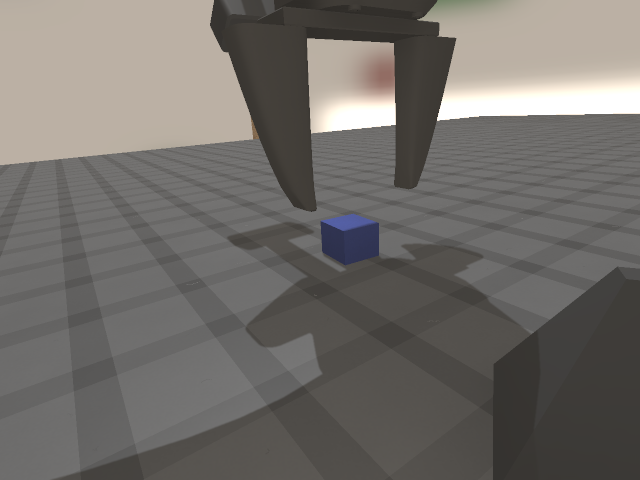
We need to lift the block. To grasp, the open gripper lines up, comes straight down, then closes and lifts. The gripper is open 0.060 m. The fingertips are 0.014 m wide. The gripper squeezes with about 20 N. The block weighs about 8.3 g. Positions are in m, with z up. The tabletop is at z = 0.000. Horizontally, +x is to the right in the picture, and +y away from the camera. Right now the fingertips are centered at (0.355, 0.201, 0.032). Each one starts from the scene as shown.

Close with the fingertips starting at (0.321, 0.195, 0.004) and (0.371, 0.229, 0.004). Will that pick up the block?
Yes.

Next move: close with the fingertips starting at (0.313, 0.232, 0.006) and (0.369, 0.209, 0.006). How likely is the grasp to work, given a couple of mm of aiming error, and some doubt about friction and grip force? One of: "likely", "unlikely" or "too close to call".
unlikely

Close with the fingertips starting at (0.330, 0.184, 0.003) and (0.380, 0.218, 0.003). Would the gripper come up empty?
No

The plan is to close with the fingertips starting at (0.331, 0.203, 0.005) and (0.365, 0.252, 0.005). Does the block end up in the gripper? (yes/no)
no

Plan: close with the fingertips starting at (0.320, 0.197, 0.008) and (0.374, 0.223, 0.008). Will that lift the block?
Yes.

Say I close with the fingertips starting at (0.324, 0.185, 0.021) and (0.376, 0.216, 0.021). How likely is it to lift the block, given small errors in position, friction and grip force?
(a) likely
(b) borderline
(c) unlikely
c

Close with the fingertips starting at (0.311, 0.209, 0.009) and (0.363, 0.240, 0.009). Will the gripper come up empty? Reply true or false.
true

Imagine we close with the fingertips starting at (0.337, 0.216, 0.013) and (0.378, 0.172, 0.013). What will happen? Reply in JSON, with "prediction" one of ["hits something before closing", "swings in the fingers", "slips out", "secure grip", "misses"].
{"prediction": "secure grip"}

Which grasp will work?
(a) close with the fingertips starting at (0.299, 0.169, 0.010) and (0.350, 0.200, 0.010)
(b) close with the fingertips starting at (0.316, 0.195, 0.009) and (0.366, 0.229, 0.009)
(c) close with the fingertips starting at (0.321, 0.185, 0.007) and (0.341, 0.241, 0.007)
(b)

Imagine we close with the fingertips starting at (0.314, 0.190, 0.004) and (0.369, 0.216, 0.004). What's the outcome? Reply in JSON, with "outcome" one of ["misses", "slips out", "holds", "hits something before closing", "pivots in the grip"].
{"outcome": "holds"}
